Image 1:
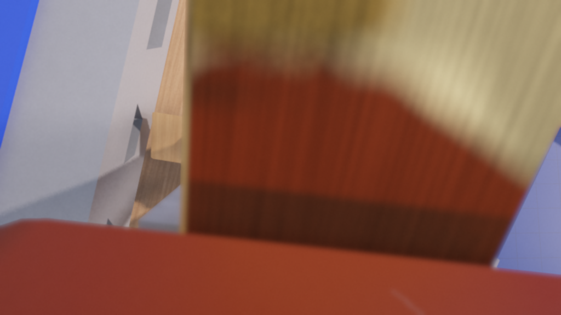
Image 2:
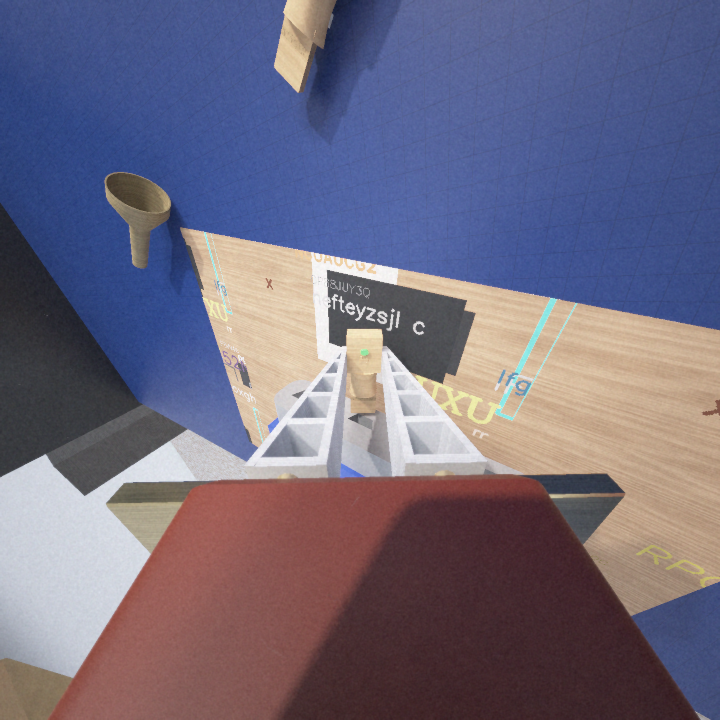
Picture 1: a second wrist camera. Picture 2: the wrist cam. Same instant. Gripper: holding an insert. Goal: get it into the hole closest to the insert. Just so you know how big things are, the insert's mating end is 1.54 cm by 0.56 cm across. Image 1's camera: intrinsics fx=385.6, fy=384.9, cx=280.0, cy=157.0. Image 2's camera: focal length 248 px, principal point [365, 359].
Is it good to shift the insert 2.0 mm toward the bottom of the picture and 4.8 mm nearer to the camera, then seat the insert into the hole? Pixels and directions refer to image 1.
No. Swing the insert's tail end 2 degrees nearer to the camera, pivoting on its tip. Turn it 31 degrees clockwise, as seen from its tail end. Then make that move, and guide it straight in.

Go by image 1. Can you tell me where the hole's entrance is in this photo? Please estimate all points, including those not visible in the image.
[134, 135]

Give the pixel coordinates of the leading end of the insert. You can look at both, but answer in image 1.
[154, 132]

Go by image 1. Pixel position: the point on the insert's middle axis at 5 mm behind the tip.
[170, 134]

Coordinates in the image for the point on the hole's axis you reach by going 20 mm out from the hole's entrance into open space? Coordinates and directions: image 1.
[201, 147]

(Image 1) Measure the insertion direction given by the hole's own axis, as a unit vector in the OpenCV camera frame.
[-0.98, -0.18, -0.02]

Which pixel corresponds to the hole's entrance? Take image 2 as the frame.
[362, 420]

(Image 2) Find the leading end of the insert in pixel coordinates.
[362, 410]

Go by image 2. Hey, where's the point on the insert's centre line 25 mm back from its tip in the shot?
[363, 377]

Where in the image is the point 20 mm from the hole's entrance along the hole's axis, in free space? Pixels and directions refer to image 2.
[363, 396]

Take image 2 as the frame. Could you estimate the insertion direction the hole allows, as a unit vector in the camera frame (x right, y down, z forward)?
[-0.03, 0.84, 0.55]

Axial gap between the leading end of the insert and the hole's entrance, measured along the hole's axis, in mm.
4.0 mm

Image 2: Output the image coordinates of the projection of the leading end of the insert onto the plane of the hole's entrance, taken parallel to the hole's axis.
[362, 414]

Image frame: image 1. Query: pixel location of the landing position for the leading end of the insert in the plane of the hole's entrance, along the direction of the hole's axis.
[141, 129]
